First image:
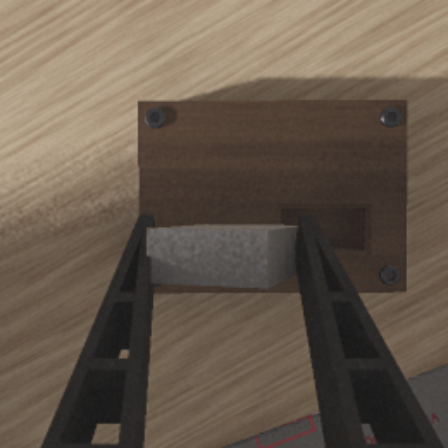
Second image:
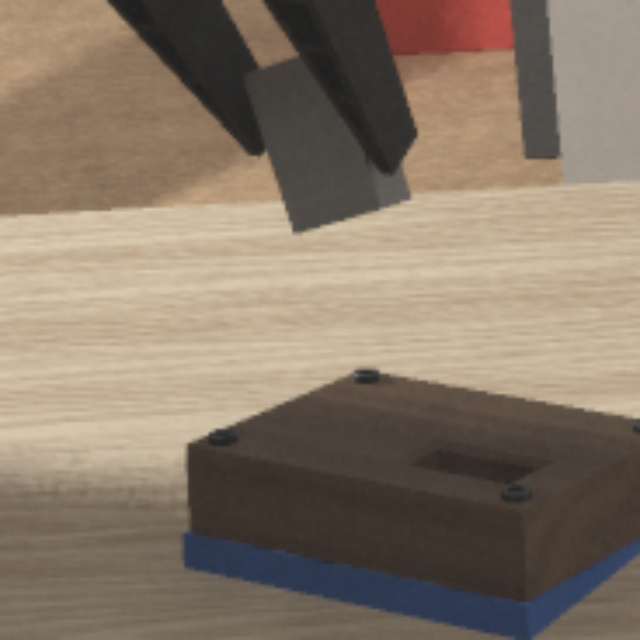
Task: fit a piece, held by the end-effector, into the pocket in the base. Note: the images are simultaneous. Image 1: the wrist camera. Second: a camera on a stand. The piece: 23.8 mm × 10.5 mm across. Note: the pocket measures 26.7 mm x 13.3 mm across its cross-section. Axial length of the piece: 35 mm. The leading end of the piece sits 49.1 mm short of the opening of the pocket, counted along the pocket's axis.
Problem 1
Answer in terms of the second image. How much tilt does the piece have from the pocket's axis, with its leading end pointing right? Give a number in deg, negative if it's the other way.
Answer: 16

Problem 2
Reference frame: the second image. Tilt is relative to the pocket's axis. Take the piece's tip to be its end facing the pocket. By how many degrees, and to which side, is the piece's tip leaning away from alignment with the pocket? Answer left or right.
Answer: 16 degrees, right

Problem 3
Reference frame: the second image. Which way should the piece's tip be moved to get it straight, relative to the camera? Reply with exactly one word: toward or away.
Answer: away

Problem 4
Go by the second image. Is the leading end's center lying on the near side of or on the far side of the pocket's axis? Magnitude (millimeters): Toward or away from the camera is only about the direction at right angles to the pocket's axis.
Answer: Far side, 14 mm
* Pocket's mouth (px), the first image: (323, 229)
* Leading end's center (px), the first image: (253, 247)
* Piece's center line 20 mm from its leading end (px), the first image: (228, 252)
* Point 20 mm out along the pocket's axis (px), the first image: (338, 232)
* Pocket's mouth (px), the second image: (472, 461)
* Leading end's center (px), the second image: (353, 217)
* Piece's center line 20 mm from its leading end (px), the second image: (323, 124)
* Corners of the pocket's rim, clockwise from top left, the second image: (399, 460), (437, 442), (544, 462), (507, 481)
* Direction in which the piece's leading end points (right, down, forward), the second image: [0.29, 0.95, 0.07]
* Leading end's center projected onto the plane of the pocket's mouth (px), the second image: (361, 443)
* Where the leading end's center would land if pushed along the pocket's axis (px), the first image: (239, 236)

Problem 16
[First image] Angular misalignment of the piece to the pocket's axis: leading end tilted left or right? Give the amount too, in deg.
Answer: Right, 20°

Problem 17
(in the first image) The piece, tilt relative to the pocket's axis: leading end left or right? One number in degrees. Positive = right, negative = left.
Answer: 20
